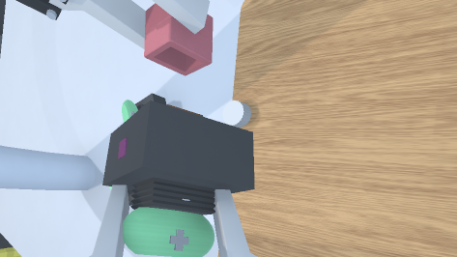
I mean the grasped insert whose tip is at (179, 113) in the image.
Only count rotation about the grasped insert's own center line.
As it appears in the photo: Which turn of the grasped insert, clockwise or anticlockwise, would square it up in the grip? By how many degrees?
29 deg anticlockwise

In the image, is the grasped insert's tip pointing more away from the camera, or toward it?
Away

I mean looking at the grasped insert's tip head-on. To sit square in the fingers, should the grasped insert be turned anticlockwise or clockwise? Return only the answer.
Clockwise

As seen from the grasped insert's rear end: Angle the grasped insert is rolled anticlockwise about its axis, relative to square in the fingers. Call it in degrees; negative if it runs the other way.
-29
